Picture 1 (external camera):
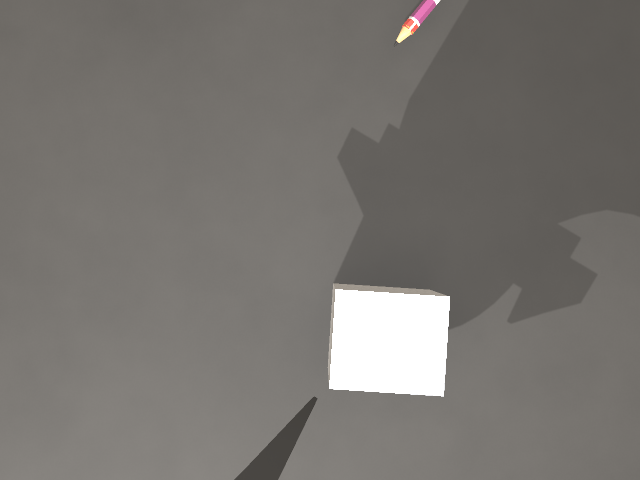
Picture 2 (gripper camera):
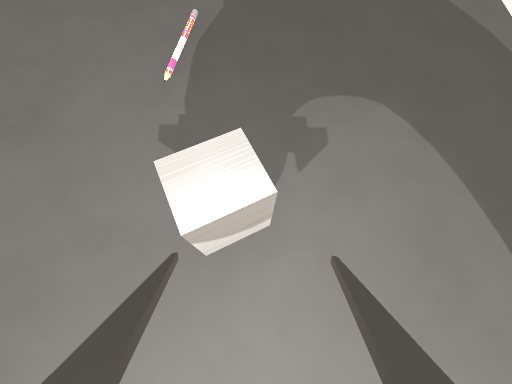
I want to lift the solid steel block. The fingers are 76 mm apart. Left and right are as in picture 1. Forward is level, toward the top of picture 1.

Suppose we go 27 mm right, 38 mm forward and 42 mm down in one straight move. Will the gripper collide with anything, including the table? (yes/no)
yes
